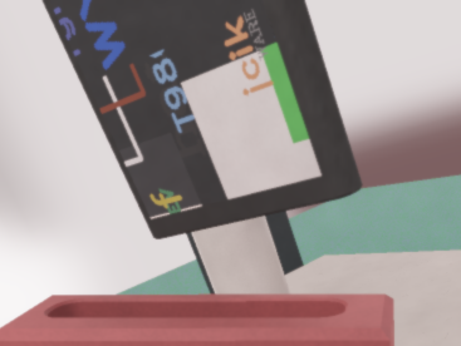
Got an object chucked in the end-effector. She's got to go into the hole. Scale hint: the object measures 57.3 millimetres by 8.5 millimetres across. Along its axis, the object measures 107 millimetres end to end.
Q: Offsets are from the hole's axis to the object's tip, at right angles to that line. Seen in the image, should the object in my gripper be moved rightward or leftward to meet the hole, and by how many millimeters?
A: Leftward, 13 mm

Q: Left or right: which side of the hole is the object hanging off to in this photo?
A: right

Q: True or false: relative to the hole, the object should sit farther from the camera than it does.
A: False

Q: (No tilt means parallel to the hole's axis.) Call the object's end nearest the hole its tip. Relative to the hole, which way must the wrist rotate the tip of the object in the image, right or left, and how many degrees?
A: Left, 15 degrees

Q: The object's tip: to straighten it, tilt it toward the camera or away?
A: Away, by 5°.

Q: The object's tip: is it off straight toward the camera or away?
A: Toward, by 5°.

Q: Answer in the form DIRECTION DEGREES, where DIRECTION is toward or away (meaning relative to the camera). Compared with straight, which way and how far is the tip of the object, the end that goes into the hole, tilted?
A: toward 5
